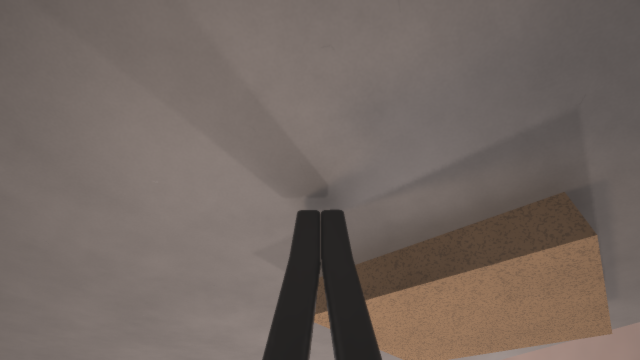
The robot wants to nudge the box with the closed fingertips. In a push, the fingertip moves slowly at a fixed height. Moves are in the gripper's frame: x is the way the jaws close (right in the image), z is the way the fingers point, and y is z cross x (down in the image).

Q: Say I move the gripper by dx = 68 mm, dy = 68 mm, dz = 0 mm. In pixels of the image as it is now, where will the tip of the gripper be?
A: (438, 284)

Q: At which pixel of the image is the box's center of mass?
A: (463, 309)

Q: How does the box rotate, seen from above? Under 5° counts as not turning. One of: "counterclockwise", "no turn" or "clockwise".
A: no turn

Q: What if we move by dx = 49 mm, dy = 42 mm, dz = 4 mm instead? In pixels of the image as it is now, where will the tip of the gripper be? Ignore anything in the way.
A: (413, 257)
